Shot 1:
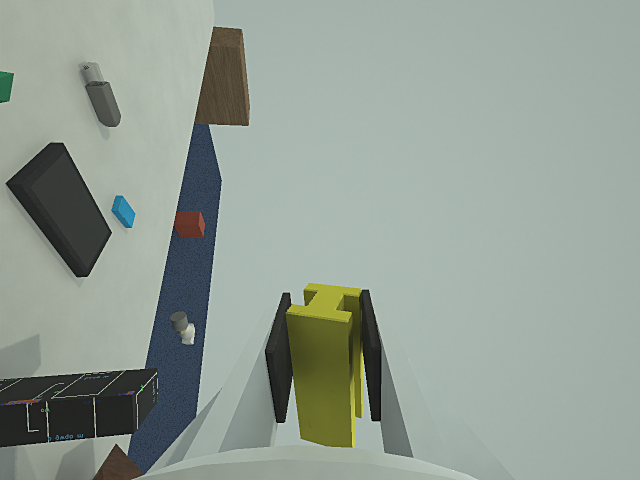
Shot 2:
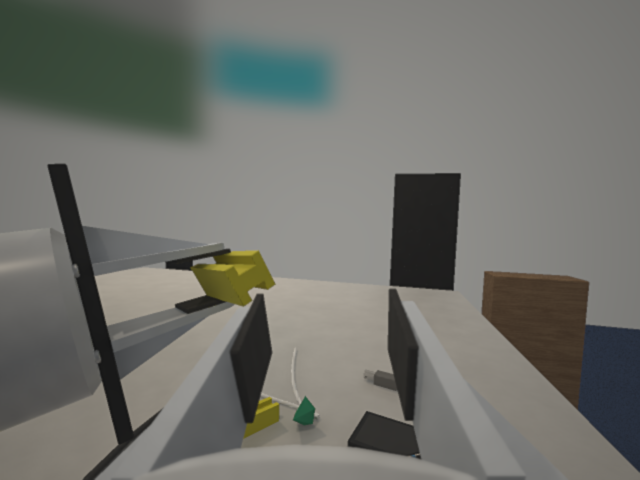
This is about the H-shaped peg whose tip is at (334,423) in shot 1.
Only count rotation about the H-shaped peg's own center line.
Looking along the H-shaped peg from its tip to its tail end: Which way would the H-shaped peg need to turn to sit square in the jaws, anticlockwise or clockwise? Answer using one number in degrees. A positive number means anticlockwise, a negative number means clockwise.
-17.2
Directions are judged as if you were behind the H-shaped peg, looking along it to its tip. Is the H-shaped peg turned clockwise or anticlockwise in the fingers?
clockwise
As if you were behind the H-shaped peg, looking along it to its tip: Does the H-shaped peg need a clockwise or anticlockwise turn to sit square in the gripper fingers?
anticlockwise
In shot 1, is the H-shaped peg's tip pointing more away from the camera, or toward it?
away
